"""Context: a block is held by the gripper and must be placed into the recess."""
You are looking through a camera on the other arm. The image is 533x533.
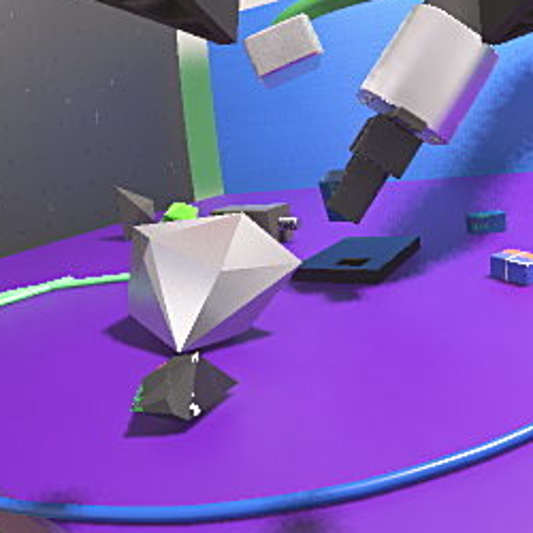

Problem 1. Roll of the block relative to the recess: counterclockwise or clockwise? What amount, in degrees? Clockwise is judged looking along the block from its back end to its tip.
Hard to tell from this view: somewhere between 14 degrees clockwise and 19 degrees counterclockwise. A closer look or another angle would help.

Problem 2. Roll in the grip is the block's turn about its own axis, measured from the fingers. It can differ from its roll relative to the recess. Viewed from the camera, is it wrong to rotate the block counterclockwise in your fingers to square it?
No

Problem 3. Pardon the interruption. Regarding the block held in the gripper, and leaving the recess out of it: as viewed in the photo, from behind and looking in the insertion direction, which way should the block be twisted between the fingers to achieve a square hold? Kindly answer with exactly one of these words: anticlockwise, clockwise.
anticlockwise

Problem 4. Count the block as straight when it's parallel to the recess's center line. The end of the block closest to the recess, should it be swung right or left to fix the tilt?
It should be swung left.

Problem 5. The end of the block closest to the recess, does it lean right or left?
It leans right.

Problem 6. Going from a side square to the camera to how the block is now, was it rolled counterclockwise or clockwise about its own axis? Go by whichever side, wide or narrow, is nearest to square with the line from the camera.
clockwise

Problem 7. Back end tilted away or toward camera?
toward

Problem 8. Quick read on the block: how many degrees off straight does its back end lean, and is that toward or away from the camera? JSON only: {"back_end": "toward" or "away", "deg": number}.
{"back_end": "toward", "deg": 18}

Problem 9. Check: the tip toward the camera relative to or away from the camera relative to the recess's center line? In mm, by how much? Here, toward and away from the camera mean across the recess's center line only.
Unclear from this view: probably between 7.0 mm toward and 13.0 mm away. A closer look or another angle would help.
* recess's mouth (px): [351, 261]
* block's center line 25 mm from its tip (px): [337, 178]
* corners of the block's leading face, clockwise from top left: [339, 210], [363, 210], [356, 221], [331, 221]
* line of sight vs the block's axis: 62 degrees
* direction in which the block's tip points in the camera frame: [0.21, 0.88, 0.43]
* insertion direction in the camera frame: [0.11, 0.99, 0.13]
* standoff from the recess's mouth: 26.9 mm
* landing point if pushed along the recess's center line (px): [352, 260]
